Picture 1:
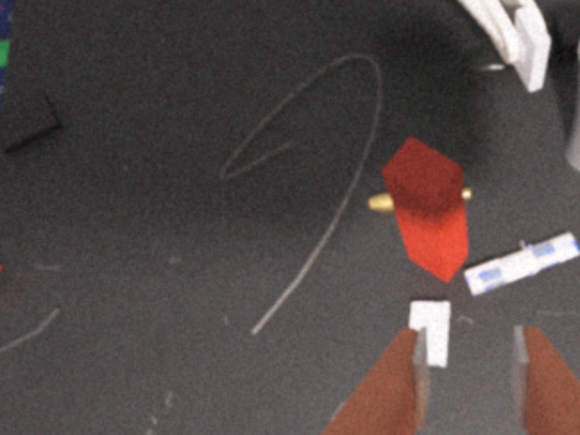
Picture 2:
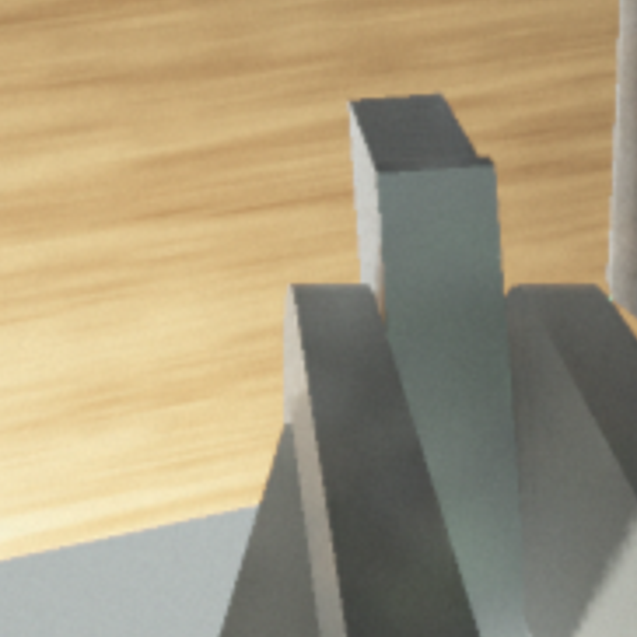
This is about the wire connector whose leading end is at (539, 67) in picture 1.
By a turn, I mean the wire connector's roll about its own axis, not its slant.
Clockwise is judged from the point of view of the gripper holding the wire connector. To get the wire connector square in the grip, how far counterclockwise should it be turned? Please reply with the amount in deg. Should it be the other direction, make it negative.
-4
